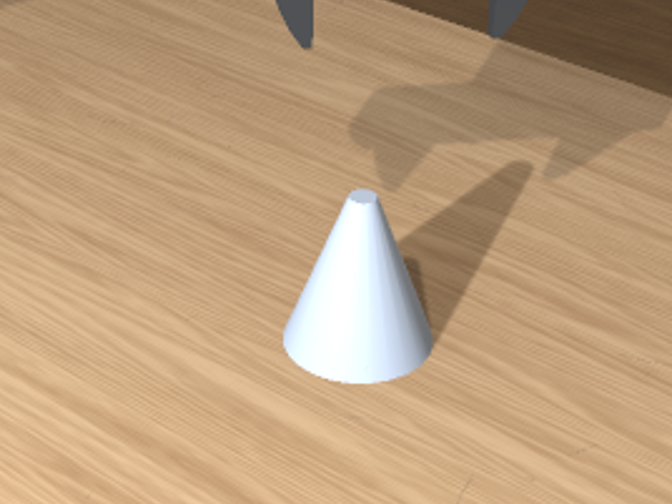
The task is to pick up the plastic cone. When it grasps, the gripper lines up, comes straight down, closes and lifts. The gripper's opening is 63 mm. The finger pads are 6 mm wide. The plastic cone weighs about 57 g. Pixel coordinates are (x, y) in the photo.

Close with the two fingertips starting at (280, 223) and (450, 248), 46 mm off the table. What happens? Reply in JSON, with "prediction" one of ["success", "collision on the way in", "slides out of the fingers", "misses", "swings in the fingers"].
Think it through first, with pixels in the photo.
Way in: clear.
The fingers overlap it by 16 mm from their tips.
Width at the pads: 21 mm
Once gripped, the pads press on it about 20° from head-on.
Weight: about 57 g
Center of mass: (359, 297), 1 mm horizontally from the middle of where it's gripped
The pads can hold that.
Answer: {"prediction": "success"}
